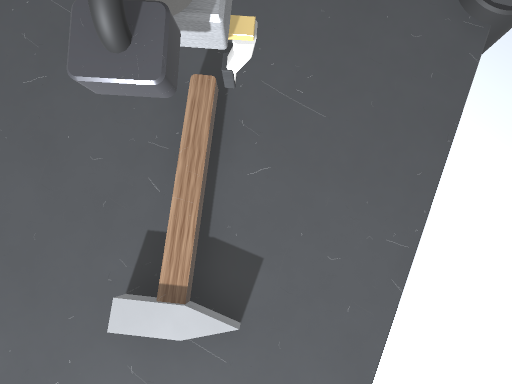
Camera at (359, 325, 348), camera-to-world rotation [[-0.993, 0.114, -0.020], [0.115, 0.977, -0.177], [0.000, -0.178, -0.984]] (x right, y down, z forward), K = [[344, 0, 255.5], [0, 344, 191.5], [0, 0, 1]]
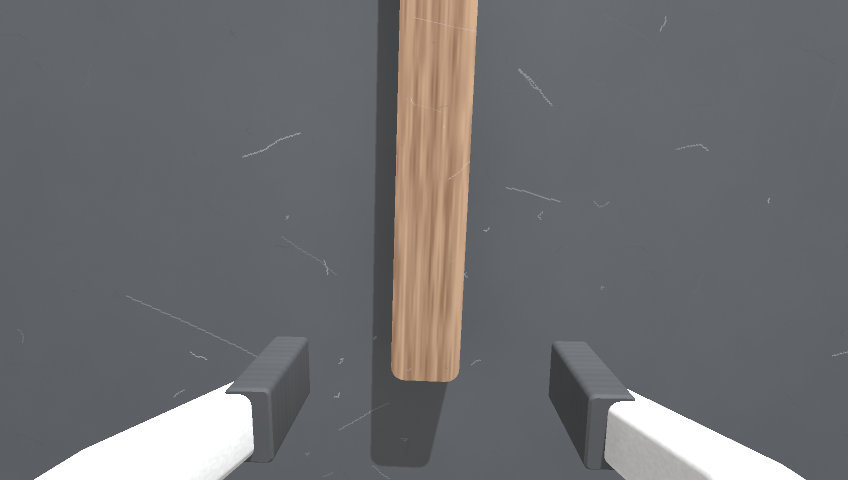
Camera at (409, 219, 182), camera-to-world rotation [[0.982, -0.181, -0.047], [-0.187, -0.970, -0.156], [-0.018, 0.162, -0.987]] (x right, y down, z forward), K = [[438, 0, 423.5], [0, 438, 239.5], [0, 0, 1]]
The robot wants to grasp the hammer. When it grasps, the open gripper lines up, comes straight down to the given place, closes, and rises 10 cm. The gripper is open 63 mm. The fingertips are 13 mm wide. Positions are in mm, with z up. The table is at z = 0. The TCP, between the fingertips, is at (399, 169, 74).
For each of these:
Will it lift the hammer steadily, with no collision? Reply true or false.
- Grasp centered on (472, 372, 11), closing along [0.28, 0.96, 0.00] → true
